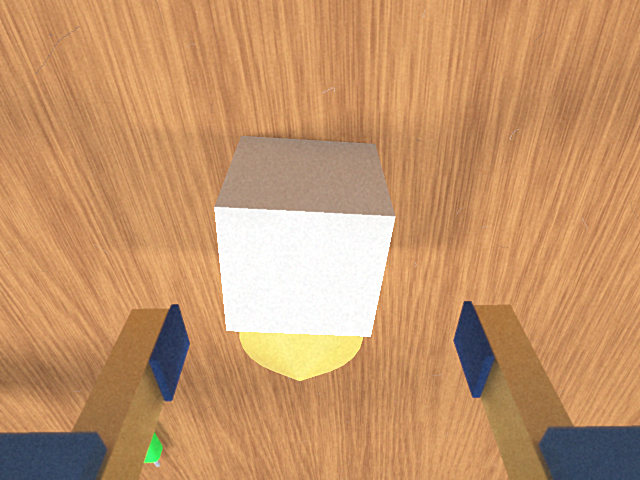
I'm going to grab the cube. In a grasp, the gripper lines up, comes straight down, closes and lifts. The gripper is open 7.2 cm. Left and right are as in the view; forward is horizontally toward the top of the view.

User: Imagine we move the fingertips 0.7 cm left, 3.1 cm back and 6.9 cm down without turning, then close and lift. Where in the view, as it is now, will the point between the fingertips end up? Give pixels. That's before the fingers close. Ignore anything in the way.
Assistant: (302, 253)

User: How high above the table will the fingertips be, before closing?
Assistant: 4.7 cm

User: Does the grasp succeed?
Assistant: Yes.

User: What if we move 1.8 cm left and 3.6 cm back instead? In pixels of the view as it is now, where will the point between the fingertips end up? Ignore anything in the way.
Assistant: (264, 401)
